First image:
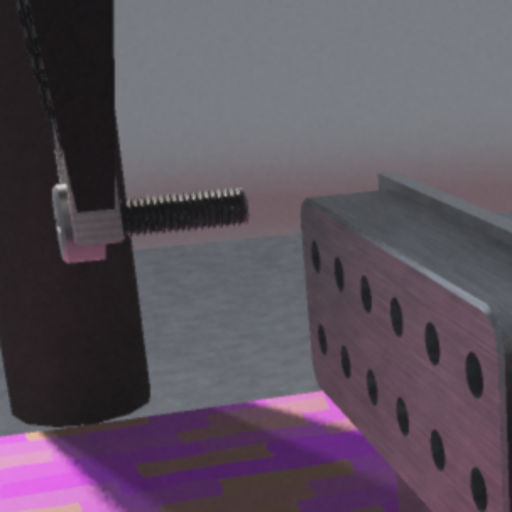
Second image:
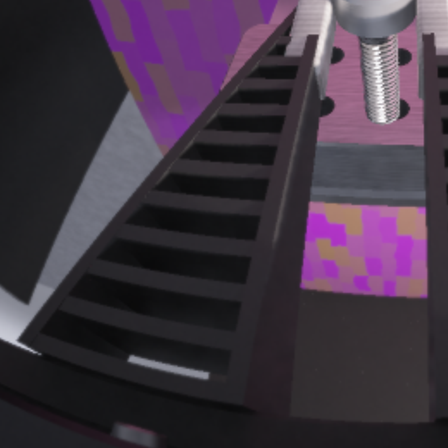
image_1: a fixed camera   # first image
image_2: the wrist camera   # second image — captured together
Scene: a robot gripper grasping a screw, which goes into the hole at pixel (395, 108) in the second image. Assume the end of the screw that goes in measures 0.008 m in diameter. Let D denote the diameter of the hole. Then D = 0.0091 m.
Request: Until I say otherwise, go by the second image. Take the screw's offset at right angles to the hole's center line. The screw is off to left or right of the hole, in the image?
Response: Left

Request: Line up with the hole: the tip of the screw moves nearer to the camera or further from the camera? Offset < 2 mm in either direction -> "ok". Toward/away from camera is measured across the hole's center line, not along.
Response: Further

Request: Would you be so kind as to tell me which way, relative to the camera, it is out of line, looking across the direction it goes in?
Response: Toward the camera

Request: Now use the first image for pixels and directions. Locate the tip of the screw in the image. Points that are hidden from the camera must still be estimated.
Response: [244, 206]

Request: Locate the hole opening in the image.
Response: [396, 317]

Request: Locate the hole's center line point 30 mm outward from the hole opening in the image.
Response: [262, 335]

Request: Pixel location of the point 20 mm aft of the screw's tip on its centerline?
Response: [145, 216]

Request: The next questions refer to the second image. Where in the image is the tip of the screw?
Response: [382, 112]

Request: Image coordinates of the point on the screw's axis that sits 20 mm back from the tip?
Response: [378, 46]

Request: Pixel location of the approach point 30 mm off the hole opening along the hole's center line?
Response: [392, 35]

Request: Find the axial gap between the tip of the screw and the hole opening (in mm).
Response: 31.2

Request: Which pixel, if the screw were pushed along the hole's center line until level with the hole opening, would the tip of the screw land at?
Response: [388, 185]

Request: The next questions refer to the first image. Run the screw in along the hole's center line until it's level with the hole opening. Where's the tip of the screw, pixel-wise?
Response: [389, 191]
